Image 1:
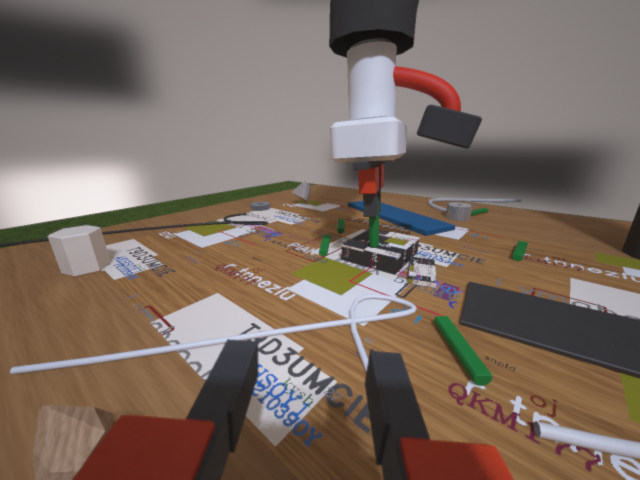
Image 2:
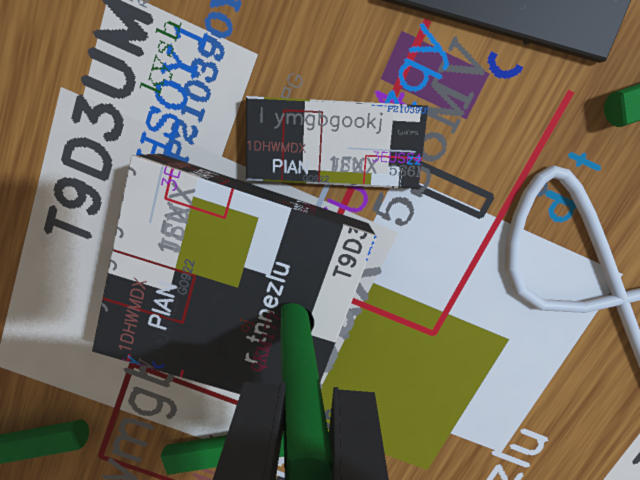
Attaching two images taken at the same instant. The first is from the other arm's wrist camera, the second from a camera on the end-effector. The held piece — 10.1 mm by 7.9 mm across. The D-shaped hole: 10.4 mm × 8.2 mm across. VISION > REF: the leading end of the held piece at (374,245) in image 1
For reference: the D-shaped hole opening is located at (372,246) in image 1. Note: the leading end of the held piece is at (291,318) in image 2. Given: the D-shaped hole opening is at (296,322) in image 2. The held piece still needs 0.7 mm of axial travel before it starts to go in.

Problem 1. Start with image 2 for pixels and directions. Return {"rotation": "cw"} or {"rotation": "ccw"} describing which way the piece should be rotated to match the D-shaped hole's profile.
{"rotation": "cw"}
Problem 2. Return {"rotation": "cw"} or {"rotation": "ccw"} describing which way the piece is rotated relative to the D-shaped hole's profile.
{"rotation": "ccw"}
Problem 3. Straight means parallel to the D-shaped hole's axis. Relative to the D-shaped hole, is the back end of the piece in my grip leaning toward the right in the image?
Yes
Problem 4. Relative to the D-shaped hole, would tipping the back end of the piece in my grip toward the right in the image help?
No
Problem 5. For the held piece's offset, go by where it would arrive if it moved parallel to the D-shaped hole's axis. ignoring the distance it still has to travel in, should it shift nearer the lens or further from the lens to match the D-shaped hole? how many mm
further from the lens, 1.5 mm
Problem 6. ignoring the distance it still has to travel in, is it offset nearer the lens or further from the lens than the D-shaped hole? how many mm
nearer the lens, 1.5 mm
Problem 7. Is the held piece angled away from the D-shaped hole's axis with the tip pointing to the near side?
yes
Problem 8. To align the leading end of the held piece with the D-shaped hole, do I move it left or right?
right
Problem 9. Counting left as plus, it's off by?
1.8 mm
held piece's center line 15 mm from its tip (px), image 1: (374,231)
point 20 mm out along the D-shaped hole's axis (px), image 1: (373,227)
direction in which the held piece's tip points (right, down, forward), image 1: [0.10, 0.90, 0.43]
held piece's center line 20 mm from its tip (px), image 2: (294,360)
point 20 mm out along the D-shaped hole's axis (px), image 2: (291,361)
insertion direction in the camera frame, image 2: [0.01, -0.26, 0.97]
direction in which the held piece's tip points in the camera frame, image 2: [-0.11, -0.31, 0.94]
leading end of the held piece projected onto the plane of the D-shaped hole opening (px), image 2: (291,316)
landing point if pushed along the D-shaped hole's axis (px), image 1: (374,245)
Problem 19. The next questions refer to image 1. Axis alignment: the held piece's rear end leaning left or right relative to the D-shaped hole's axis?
left
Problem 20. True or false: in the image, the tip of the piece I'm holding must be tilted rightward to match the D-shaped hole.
False
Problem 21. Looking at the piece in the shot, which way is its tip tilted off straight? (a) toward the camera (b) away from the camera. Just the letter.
b
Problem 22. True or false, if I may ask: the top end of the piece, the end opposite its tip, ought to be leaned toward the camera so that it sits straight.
False
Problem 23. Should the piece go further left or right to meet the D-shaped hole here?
left
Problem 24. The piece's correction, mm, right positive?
-1.9 mm
